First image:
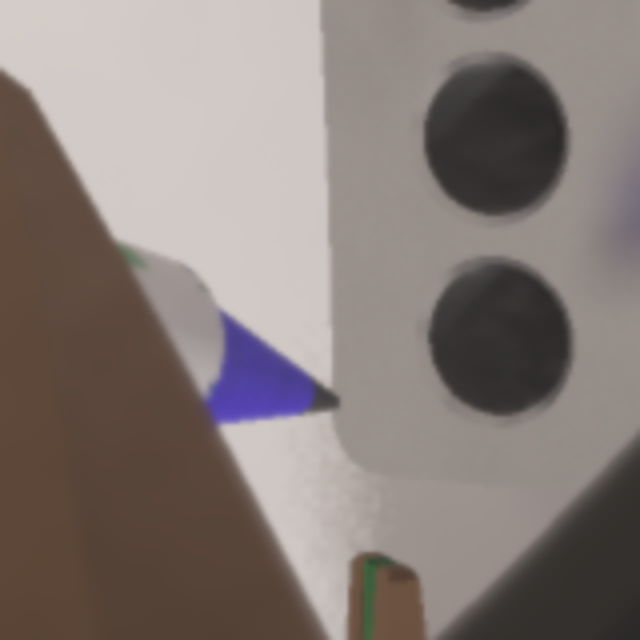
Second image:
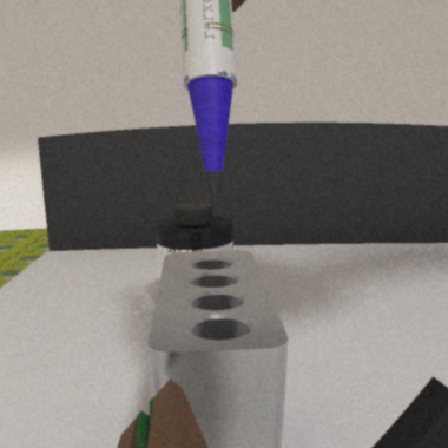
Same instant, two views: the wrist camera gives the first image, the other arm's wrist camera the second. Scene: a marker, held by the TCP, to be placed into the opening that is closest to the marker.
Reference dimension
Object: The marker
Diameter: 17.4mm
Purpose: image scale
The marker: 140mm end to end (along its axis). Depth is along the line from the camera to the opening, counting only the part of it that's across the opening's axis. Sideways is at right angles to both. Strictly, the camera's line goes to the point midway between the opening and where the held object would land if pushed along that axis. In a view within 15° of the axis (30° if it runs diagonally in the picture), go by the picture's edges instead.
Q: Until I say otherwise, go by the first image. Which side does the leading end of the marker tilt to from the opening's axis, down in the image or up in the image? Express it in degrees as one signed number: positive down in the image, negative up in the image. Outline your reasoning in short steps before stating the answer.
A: Leading end at (333, 402)
20 mm back along its center line: (241, 378)
If it were straight, that would be at (232, 443)
The difference has a component of 56.6 px up in the image
At about 10.23 px/mm, that's 56.6 / 10.23 = 5.5 mm
Its tail end leans asin(5.5 / 20) = 16° that way, so its leading end points down in the image
=> 16
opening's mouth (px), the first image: (493, 342)
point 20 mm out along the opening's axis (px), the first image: (421, 374)
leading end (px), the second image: (214, 203)
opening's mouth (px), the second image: (220, 326)
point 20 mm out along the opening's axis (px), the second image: (218, 267)
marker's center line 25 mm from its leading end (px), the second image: (212, 125)
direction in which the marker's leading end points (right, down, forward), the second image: [0.01, 1.00, -0.01]
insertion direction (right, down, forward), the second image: [0.07, 0.95, 0.30]
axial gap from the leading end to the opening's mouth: 40.0 mm
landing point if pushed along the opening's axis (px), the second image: (218, 325)
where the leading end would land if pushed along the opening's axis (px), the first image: (489, 335)
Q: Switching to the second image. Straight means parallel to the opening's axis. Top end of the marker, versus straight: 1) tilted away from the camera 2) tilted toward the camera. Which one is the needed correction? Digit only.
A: 2
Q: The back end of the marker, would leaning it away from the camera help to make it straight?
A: No
